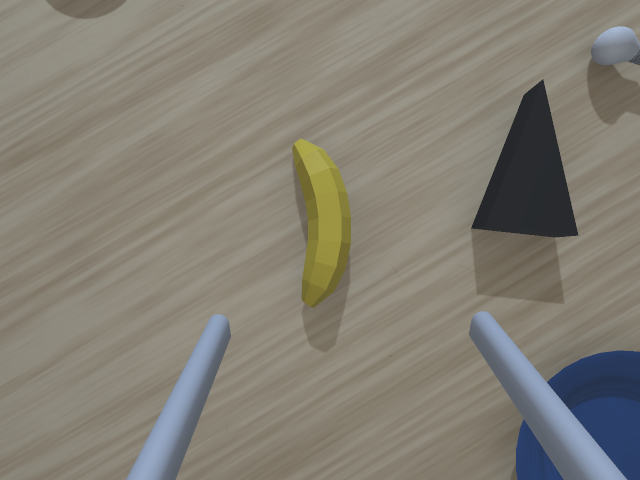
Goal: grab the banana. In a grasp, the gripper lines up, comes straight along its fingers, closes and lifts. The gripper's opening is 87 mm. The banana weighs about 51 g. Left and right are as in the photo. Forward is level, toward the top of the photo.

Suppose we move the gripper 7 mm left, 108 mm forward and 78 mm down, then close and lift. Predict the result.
The fingers miss it, and close on air.
